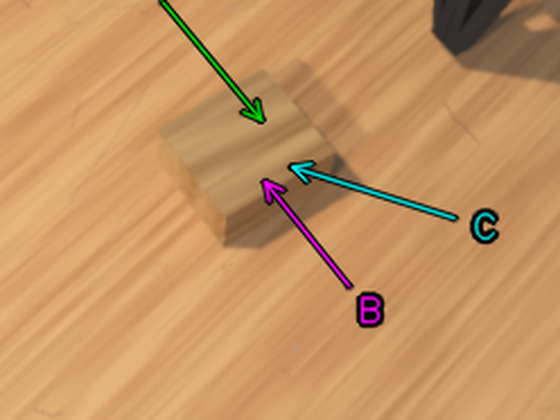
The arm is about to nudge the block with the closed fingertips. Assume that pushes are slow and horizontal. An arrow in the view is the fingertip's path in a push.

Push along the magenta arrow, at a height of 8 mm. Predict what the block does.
It slides along with almost no turn.
